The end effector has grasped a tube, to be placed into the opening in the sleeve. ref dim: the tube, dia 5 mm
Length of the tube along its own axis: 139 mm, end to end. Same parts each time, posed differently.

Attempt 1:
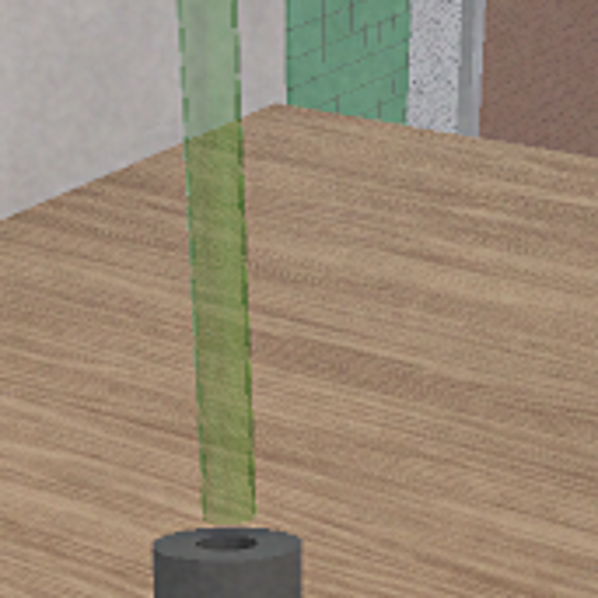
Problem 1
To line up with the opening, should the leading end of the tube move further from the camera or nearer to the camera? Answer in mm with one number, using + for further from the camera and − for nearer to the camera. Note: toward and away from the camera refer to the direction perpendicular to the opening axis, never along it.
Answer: -3.3
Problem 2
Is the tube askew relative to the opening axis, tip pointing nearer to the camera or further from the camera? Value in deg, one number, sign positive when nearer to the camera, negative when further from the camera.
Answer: -4
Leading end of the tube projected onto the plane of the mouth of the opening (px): (229, 535)
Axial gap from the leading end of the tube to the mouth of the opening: 1.7 mm

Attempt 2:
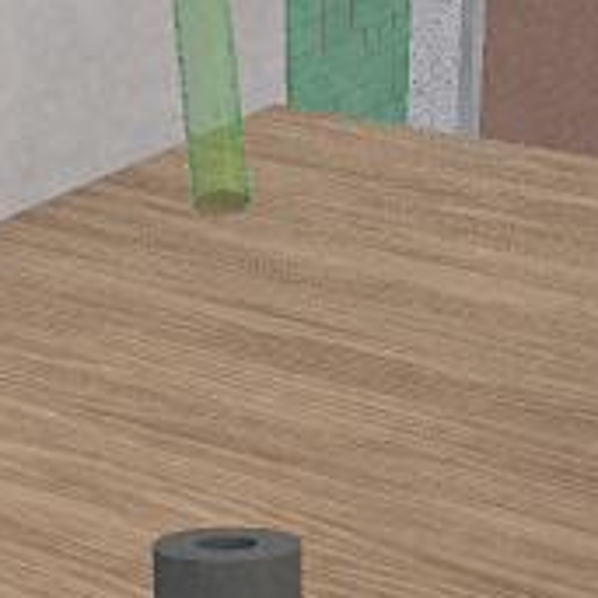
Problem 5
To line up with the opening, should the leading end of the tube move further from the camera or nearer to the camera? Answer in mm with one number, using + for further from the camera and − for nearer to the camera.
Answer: 0.0
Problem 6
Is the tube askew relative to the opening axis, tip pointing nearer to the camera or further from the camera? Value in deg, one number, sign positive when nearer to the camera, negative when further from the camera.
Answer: 29
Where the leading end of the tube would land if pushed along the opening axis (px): (227, 543)
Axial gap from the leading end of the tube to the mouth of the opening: 29.1 mm
